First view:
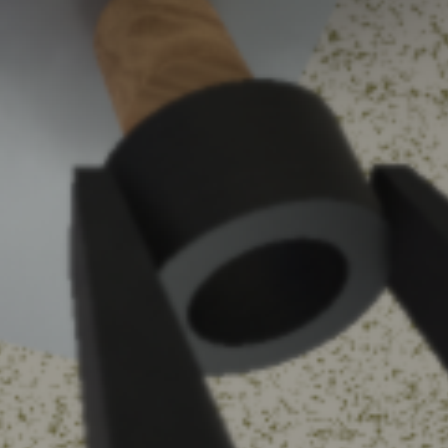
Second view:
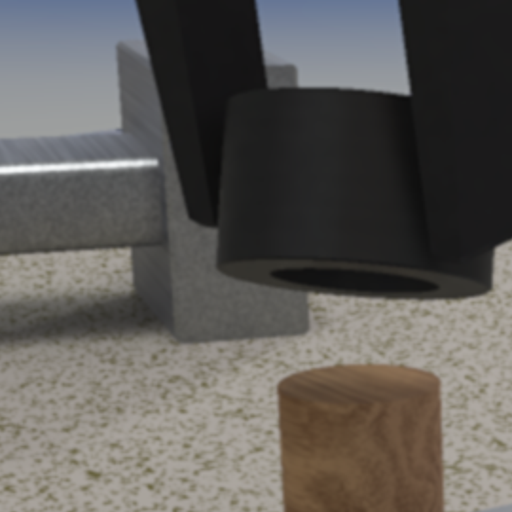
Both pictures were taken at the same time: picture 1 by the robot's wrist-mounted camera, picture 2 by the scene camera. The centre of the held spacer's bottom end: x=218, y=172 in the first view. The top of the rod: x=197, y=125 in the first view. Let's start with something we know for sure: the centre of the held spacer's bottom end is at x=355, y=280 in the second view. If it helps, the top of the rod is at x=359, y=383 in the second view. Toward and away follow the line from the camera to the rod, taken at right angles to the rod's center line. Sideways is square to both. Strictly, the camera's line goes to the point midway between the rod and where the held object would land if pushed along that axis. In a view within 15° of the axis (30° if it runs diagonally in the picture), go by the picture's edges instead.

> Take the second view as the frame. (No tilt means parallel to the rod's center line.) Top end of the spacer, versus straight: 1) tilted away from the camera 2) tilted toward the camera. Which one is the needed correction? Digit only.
2

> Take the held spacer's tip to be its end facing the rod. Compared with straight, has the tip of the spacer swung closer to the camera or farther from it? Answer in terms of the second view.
closer

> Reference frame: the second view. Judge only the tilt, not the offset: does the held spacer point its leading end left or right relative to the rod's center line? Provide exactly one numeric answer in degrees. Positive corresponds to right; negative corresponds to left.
-6

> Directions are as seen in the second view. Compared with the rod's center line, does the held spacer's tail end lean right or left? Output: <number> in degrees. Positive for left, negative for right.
-6
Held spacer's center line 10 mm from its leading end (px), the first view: x=244, y=233
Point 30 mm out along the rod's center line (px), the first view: x=251, y=247
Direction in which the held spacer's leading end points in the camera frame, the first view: [-0.16, -0.75, 0.65]
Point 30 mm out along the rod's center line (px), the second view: x=349, y=131
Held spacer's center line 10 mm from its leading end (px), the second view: x=360, y=196
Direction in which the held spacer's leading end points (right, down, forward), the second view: [-0.06, 1.00, -0.02]
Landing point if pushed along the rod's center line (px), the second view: x=359, y=383
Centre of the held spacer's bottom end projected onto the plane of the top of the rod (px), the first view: x=198, y=126

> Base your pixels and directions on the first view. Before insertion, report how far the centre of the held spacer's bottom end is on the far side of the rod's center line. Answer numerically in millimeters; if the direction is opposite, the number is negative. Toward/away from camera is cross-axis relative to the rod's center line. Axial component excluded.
+0.1

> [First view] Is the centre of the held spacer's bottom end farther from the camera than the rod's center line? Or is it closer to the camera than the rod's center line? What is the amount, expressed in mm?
0.1 mm farther
